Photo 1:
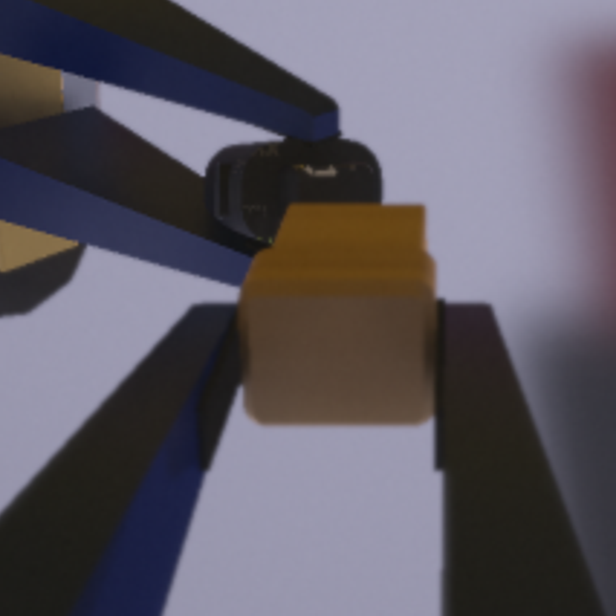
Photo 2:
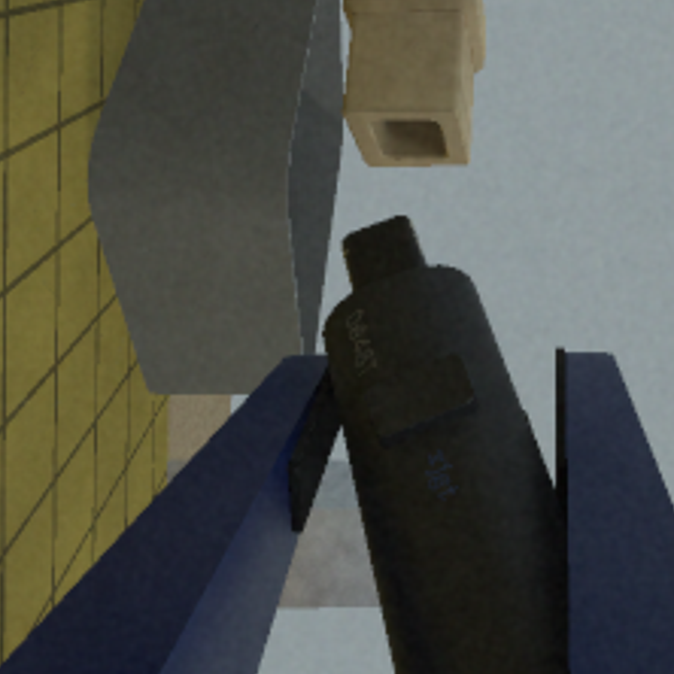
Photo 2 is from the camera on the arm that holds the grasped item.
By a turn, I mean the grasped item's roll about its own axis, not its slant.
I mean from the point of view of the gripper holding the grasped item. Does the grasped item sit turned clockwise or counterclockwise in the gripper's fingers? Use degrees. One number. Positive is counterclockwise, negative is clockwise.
8

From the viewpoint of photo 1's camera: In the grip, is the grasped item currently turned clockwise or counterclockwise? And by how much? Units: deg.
Clockwise, 8 deg

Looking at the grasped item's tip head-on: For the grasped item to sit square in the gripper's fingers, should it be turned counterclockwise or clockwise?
Counterclockwise

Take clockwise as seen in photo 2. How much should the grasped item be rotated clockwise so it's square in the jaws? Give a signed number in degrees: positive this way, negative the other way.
8
